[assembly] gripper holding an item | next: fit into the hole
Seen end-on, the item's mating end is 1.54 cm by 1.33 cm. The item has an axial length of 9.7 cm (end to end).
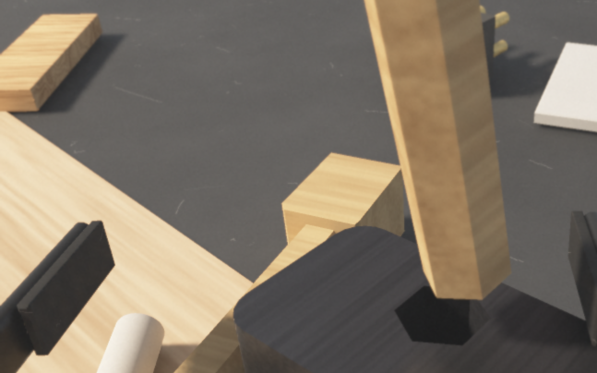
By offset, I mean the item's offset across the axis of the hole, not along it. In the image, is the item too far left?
No
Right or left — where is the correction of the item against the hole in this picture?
Left
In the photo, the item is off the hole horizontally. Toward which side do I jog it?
The left side
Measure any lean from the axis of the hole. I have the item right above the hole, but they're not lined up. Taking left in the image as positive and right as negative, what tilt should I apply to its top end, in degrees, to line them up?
-9°
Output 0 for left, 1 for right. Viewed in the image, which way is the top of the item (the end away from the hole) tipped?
0
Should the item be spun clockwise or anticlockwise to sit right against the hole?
anticlockwise
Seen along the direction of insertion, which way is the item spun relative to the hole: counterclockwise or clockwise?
It's spun clockwise.
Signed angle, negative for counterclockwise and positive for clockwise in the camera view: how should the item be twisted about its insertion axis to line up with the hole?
-6°
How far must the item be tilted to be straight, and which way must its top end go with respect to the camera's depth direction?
3 degrees, top end away from the camera
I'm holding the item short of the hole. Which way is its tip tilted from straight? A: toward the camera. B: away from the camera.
B
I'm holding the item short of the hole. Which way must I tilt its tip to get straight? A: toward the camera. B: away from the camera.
A
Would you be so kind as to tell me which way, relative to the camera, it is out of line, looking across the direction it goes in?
Toward the camera
